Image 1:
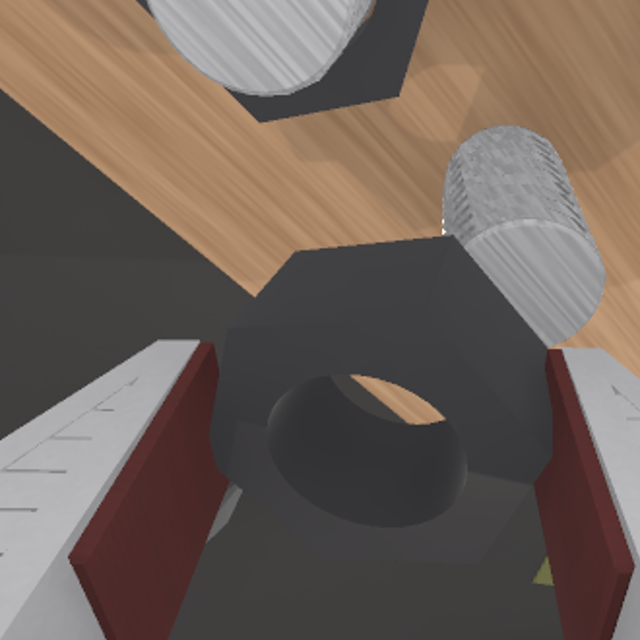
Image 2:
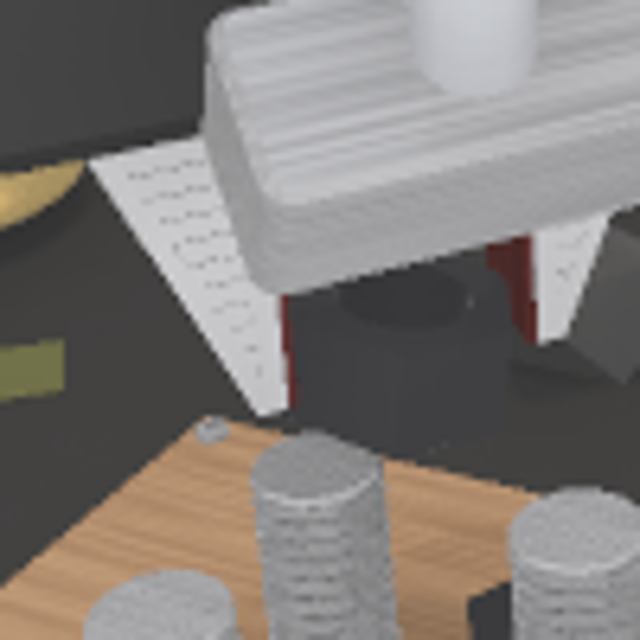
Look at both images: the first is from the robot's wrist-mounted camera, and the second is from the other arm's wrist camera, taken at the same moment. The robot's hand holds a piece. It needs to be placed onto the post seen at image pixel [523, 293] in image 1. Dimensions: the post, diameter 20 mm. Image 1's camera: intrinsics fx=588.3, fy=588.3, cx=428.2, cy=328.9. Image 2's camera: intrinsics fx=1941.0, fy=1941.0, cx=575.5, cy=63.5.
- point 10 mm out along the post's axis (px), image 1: (533, 345)
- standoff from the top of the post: 3.4 mm
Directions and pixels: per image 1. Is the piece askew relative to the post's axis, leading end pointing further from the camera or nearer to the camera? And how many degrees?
5° further
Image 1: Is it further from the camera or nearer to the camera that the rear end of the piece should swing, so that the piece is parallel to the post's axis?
further
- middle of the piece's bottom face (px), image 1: (401, 360)
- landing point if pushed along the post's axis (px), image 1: (403, 343)
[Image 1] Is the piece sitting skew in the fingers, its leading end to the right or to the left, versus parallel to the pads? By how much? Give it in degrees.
10° right
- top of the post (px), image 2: (316, 463)
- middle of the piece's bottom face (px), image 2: (392, 393)
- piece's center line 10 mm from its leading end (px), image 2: (398, 336)
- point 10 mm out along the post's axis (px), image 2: (309, 403)
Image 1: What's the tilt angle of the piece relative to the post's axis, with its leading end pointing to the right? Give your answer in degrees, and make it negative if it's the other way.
9
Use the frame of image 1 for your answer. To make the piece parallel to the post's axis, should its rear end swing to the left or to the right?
right
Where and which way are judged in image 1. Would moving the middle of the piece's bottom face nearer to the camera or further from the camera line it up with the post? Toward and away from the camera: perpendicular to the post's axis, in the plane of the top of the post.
nearer
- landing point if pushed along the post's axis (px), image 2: (394, 413)
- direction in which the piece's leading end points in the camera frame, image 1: [0.18, -0.53, 0.83]
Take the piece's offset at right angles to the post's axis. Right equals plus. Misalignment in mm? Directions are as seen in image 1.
-15.2 mm
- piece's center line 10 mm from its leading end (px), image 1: (382, 412)
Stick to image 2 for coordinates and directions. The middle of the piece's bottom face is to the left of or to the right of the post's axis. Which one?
right
